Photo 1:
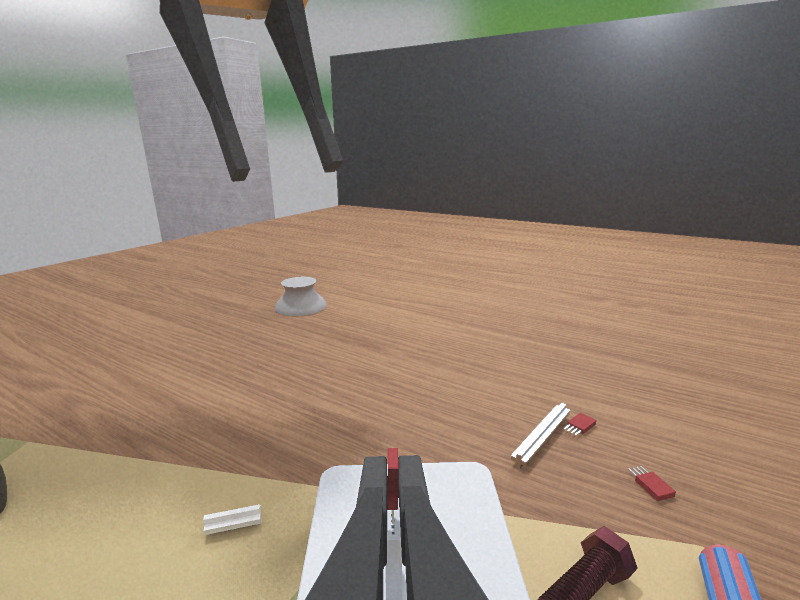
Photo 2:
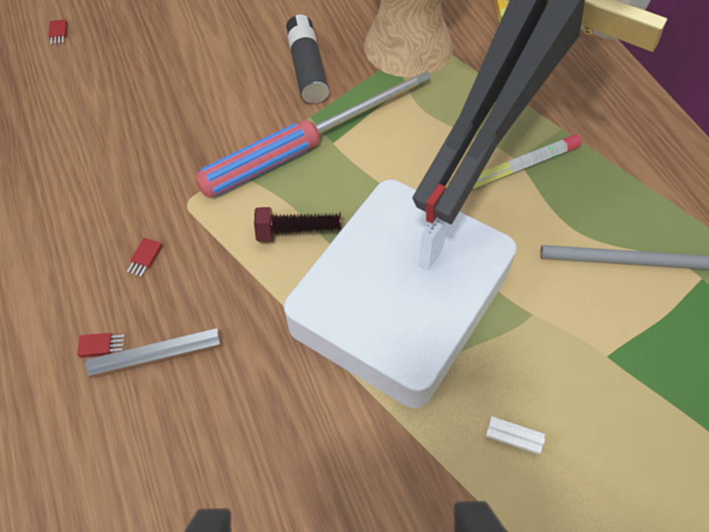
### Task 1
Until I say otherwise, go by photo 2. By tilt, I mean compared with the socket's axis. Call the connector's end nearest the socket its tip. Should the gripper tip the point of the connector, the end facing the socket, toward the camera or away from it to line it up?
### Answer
Toward the camera
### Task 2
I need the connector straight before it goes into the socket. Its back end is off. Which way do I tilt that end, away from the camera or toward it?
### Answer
Away from the camera.
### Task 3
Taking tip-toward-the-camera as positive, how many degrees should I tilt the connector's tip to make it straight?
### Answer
4 degrees
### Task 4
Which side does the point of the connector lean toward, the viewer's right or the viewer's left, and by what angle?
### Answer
The viewer's right, 3°
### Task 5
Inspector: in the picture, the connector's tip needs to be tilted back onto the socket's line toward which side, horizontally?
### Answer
Left
